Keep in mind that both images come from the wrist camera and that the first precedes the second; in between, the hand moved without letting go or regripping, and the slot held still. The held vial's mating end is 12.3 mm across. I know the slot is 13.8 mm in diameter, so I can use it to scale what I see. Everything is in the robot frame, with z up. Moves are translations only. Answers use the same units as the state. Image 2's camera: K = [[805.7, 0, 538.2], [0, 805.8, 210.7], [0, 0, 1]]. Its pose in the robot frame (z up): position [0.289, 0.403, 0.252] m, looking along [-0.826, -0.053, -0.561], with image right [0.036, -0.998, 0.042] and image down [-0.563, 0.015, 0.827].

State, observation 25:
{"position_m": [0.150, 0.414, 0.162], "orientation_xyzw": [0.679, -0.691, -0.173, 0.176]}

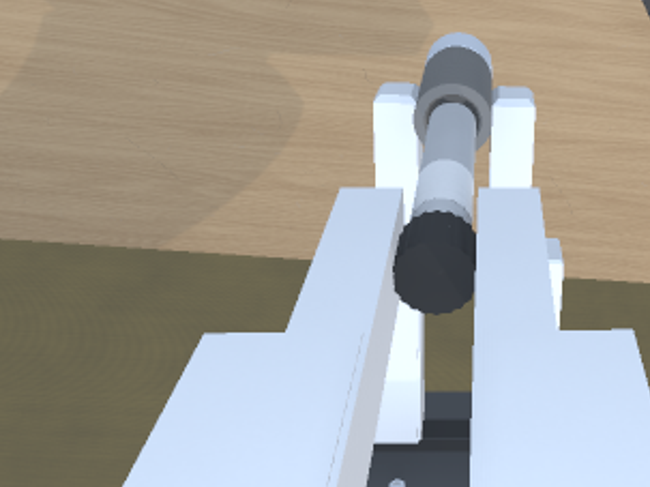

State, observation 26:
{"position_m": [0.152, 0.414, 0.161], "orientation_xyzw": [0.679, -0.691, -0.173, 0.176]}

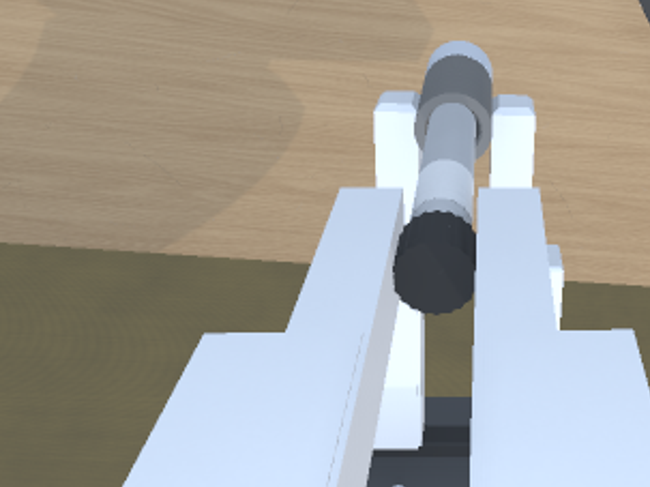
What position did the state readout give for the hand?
[0.152, 0.414, 0.161]

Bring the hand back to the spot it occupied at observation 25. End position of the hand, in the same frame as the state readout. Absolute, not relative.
[0.150, 0.414, 0.162]

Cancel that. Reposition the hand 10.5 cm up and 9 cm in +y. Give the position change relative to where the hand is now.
[0.000, 0.090, 0.105]
